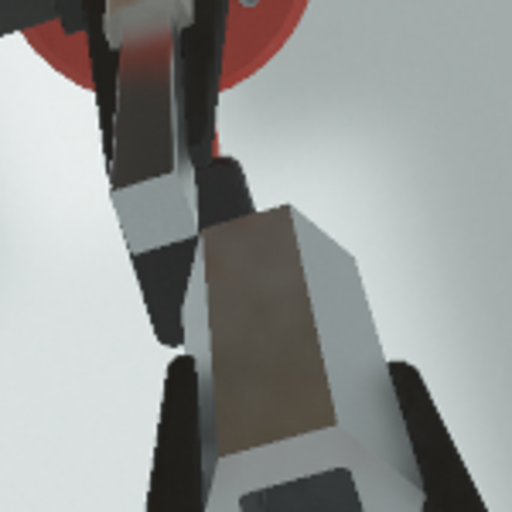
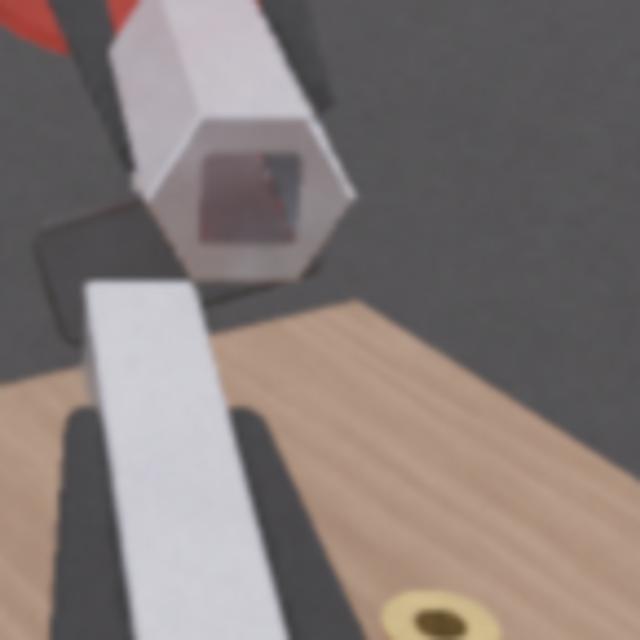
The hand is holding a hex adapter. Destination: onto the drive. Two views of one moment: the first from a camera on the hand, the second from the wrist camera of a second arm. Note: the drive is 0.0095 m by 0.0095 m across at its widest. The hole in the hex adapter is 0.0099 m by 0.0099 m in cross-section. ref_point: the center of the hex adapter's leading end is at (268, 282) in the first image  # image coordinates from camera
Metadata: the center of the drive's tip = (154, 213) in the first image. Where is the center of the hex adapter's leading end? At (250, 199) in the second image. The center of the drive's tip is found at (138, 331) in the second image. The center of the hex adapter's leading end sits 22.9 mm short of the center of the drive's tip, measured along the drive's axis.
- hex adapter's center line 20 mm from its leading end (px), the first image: (283, 372)
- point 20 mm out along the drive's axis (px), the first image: (154, 284)
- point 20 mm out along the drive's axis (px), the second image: (119, 235)
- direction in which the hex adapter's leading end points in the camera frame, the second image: [0.00, 0.36, -0.93]
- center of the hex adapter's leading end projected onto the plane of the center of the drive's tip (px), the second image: (288, 305)
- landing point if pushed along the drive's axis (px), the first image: (254, 200)
